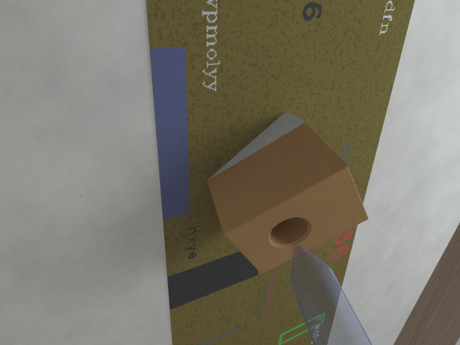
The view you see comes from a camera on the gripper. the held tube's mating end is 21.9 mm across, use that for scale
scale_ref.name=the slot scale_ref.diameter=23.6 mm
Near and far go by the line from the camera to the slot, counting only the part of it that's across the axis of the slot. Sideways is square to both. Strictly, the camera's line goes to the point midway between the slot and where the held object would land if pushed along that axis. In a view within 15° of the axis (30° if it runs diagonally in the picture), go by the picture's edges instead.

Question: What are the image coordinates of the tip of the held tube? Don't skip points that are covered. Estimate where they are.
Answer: (298, 248)
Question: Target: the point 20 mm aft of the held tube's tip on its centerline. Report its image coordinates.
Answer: (312, 279)
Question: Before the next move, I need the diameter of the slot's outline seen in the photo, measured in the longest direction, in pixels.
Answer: 40
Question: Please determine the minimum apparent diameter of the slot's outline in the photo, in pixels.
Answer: 24
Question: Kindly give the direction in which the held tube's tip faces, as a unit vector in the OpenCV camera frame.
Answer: [-0.05, -0.46, 0.89]
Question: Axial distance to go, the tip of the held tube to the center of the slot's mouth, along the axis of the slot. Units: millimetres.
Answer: 10.4 mm
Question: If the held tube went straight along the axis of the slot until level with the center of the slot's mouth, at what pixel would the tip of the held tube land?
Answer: (290, 234)
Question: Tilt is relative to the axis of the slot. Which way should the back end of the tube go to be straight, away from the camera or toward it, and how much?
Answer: Away from the camera, 8.1 degrees.
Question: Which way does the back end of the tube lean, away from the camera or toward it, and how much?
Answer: Toward the camera, 8.1 degrees.
